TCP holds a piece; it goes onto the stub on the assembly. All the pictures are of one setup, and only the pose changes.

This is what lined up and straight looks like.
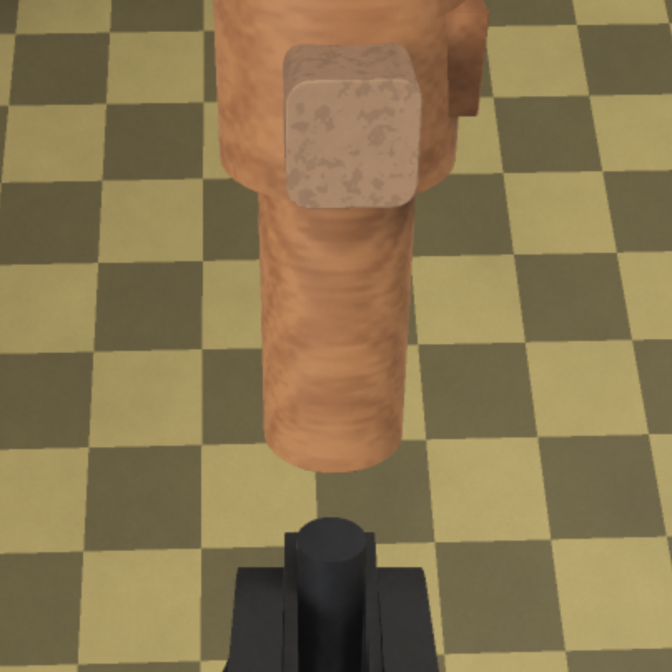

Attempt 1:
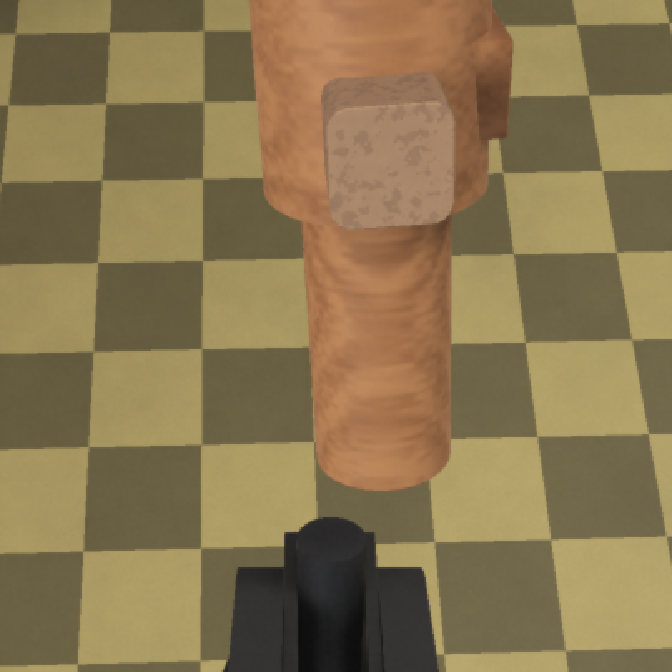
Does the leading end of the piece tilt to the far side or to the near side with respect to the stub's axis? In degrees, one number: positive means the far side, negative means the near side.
-2.8

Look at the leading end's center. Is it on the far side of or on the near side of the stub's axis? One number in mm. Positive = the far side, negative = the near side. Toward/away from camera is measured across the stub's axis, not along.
2

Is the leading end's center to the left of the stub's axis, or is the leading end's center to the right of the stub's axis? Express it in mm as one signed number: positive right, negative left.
4

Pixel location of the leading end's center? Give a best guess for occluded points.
(383, 455)

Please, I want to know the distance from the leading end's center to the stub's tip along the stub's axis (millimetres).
7

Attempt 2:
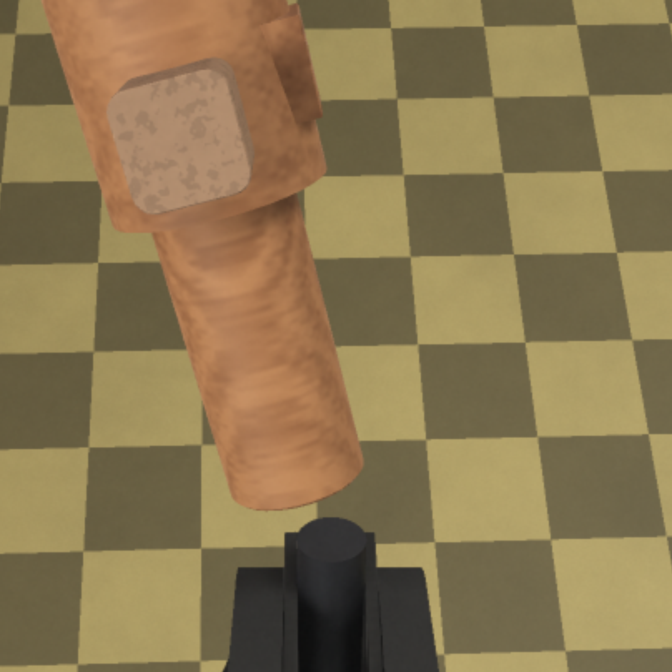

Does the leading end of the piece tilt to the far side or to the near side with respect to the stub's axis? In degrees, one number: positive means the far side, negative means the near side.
-12.1

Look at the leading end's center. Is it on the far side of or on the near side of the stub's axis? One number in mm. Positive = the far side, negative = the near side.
-2

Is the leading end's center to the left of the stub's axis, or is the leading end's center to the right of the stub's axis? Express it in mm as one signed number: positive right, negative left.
-3

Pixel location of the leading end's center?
(297, 479)

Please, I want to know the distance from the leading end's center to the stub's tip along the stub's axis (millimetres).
7
